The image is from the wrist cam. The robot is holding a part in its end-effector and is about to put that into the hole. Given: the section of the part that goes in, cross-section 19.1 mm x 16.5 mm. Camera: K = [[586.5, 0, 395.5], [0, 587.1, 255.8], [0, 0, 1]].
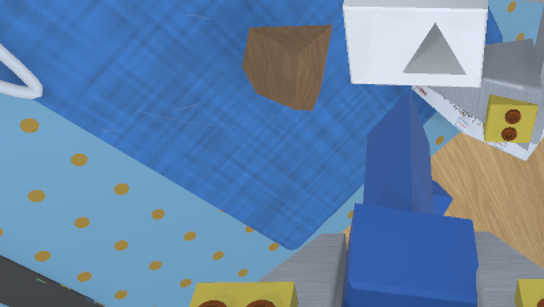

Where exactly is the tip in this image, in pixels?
(402,123)
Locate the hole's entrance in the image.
(434,57)
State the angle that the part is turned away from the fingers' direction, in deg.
0
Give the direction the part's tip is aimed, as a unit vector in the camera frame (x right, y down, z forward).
[0.00, -0.70, 0.71]
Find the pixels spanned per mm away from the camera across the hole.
2.7
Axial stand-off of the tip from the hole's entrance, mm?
30.1 mm
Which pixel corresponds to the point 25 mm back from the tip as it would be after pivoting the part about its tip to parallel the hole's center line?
(393,184)
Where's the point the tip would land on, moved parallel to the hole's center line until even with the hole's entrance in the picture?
(410,62)
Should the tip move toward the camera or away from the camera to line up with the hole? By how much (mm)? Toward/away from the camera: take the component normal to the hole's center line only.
2.9 mm toward
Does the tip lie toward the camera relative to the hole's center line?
No
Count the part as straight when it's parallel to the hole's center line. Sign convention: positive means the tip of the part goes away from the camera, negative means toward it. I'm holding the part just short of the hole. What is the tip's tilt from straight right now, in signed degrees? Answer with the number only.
9
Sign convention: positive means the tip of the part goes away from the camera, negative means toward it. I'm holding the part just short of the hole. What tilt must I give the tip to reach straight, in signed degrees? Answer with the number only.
-9
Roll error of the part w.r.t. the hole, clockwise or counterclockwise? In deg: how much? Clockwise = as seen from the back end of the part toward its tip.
12° clockwise
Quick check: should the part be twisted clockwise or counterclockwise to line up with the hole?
counterclockwise
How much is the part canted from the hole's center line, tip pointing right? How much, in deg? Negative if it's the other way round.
-5
